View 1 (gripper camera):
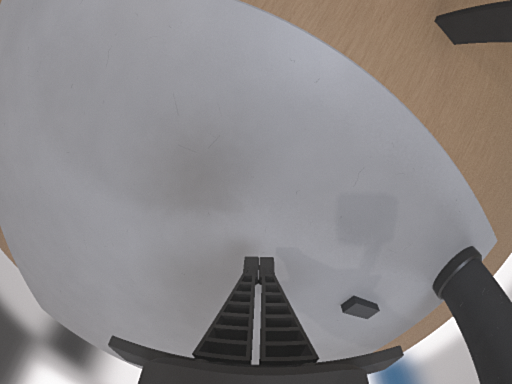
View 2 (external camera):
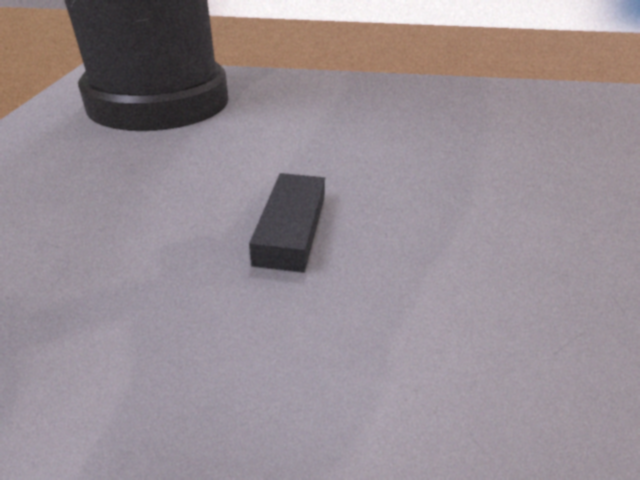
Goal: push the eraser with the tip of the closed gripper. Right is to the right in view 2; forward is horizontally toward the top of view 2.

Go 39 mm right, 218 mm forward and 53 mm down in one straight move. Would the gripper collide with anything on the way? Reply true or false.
true
